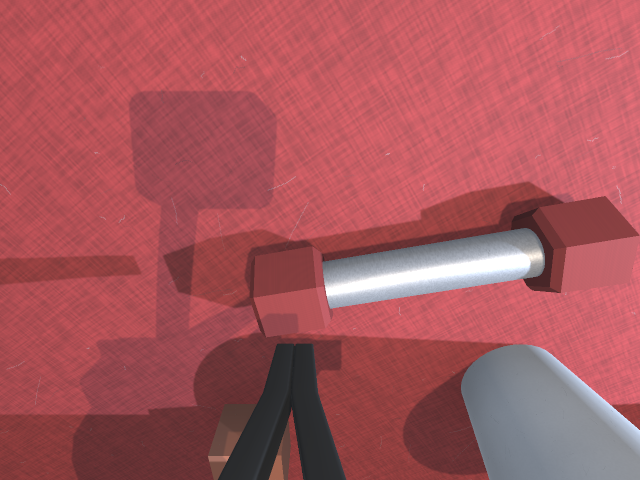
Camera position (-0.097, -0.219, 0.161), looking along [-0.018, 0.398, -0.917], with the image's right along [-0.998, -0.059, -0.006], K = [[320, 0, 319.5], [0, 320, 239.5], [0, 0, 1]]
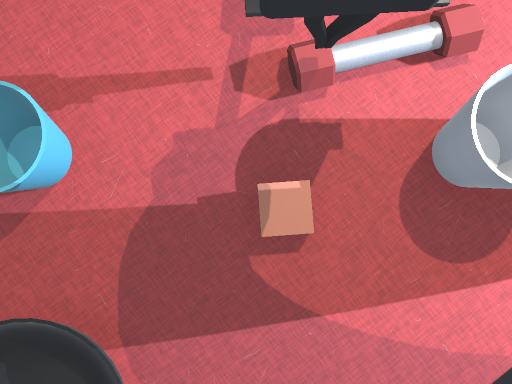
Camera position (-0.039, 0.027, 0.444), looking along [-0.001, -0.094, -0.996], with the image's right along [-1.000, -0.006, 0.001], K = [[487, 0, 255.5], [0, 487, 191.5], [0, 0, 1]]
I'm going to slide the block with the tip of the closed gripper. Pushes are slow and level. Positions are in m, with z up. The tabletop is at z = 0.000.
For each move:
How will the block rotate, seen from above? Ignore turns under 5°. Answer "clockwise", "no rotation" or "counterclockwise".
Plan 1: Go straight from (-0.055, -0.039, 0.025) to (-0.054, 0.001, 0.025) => counterclockwise
